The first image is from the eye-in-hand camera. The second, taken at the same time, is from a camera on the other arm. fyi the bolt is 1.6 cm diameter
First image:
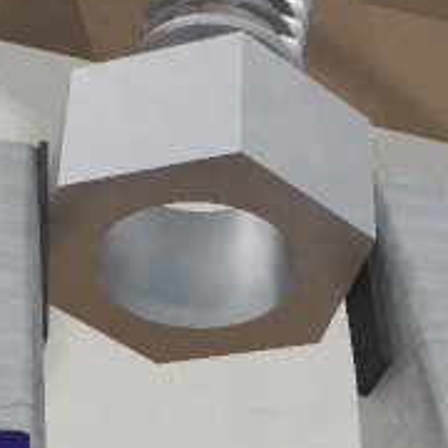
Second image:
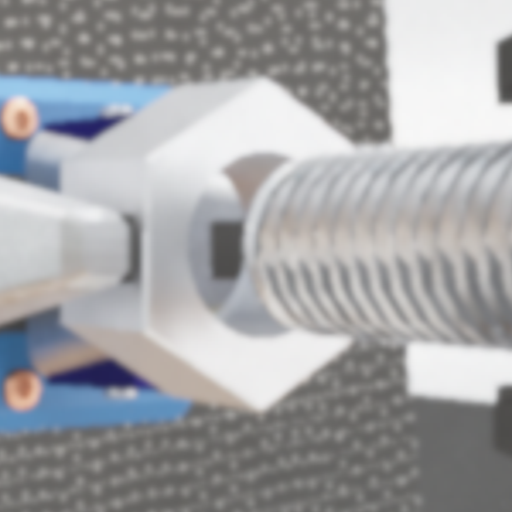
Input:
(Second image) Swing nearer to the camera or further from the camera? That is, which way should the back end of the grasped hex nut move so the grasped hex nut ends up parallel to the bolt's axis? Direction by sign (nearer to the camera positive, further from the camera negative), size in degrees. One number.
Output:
-6
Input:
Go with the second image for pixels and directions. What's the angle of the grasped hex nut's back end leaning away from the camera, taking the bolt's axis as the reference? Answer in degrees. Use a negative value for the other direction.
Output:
-6
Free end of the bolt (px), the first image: [214, 82]
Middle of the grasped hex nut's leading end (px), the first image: [200, 149]
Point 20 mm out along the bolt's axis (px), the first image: [181, 246]
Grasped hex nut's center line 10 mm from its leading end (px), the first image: [196, 235]
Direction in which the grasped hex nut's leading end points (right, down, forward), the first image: [0.14, -0.79, 0.60]
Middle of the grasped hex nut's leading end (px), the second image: [265, 245]
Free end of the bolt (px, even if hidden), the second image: [320, 245]
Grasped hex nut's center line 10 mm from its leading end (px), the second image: [198, 242]
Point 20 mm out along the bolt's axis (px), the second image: [200, 245]
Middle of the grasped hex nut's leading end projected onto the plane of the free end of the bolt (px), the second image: [320, 245]
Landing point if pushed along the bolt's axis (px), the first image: [213, 82]
